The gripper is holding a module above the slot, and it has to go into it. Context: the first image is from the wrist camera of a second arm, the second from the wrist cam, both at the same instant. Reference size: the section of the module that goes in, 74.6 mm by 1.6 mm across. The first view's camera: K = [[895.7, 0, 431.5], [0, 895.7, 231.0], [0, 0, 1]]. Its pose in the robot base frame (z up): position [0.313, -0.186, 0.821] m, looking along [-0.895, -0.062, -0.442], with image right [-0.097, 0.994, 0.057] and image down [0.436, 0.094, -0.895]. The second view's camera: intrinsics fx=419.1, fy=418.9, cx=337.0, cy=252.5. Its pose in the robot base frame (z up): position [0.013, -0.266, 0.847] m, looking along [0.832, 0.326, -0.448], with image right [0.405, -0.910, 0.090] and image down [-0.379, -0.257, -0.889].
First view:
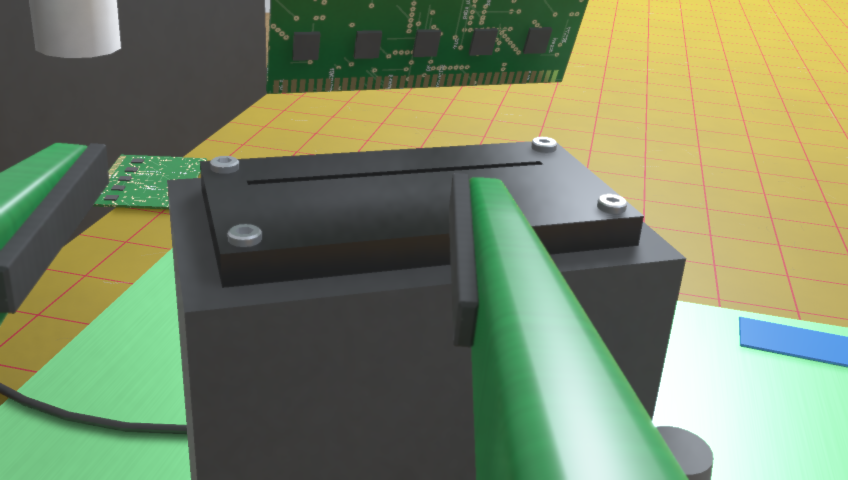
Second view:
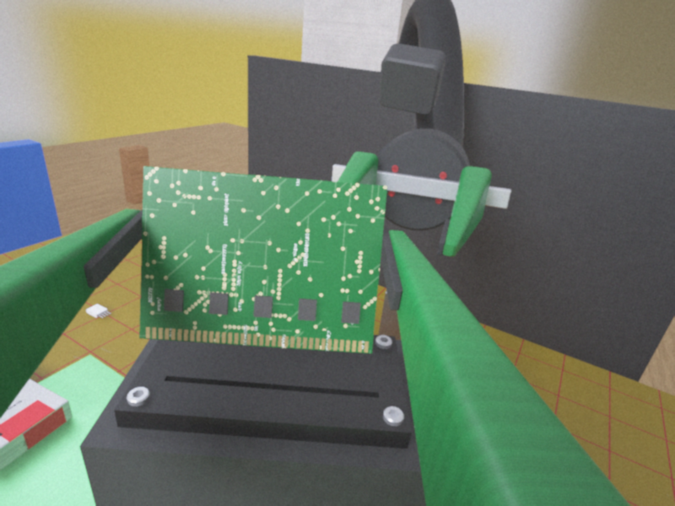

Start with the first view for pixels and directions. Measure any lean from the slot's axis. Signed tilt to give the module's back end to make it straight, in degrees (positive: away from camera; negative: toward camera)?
+19.0°
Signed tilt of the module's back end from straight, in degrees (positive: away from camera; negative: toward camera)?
-19.0°
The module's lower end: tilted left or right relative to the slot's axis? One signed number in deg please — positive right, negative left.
-6.5
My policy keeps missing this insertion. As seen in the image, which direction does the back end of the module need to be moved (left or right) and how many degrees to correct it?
Left, 6.5 degrees
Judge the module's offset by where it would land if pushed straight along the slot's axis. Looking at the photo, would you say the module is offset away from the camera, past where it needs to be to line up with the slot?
Yes
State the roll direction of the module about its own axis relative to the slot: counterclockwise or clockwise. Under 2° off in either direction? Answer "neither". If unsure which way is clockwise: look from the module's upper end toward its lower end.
neither
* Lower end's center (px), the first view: (421, 86)
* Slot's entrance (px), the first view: (401, 172)
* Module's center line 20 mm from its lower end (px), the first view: (435, 15)
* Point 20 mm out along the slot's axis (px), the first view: (405, 94)
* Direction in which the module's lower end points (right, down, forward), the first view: [-0.17, 0.69, 0.70]
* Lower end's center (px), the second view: (257, 345)
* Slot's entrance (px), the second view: (272, 386)
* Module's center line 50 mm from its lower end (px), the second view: (266, 190)
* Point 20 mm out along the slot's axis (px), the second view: (274, 341)
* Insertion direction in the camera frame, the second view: [-0.09, 0.89, 0.45]
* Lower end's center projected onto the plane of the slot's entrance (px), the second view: (257, 392)
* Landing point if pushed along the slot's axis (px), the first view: (417, 165)
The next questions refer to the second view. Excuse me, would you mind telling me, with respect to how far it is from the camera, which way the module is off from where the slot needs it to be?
Too near the camera
